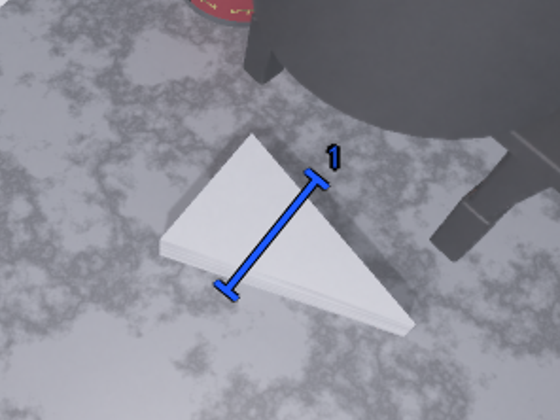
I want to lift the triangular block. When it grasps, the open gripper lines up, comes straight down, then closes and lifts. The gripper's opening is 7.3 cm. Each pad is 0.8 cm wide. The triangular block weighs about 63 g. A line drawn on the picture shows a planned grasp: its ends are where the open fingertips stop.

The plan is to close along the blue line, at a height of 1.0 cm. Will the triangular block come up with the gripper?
Yes
